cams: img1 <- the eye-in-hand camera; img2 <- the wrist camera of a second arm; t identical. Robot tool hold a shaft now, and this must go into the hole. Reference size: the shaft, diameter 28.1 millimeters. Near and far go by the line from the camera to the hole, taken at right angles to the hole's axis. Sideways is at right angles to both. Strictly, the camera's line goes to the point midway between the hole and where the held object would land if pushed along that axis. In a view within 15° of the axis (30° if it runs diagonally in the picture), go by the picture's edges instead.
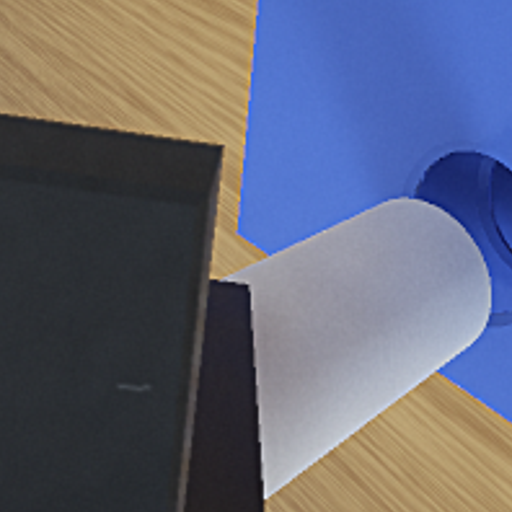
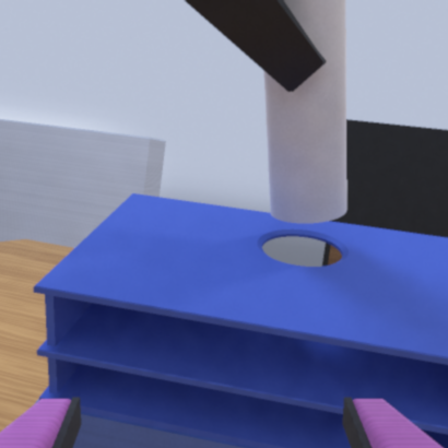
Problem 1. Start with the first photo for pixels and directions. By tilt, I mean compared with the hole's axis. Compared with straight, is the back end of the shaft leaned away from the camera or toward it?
Toward the camera

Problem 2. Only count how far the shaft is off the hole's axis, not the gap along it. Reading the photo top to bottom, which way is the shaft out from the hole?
Toward the bottom

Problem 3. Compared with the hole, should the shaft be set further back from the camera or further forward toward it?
Further forward

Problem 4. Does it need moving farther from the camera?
No.

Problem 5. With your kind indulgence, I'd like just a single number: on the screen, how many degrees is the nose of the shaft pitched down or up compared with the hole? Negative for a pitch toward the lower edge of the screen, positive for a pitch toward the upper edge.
+6°
